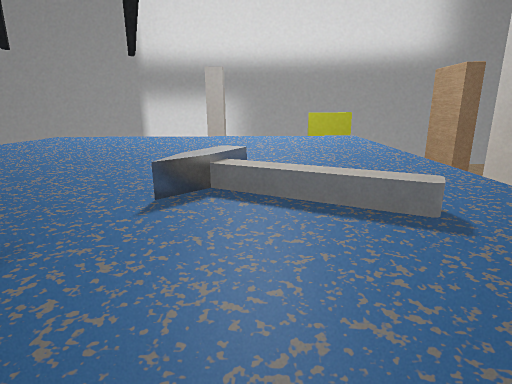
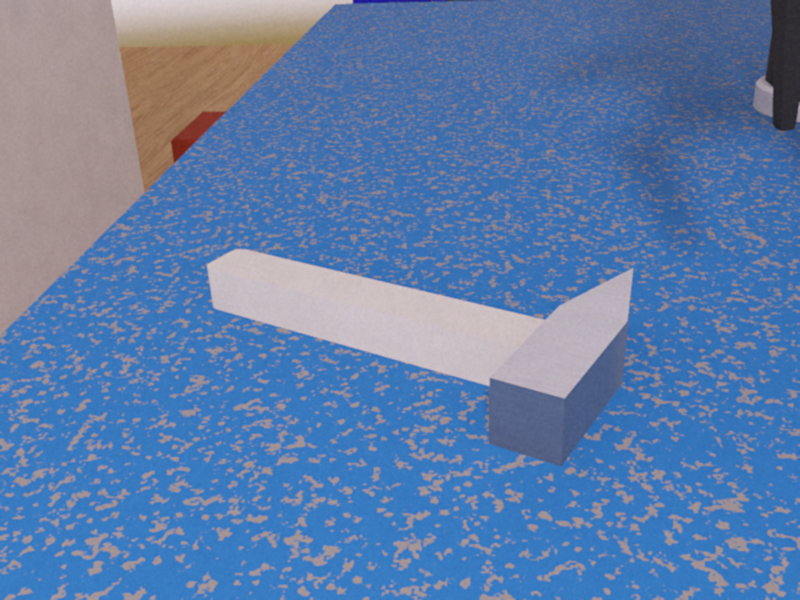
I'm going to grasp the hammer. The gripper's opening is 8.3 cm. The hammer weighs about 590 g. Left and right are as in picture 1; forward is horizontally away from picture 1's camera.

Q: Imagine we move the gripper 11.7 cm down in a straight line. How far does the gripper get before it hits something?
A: About 10.9 cm
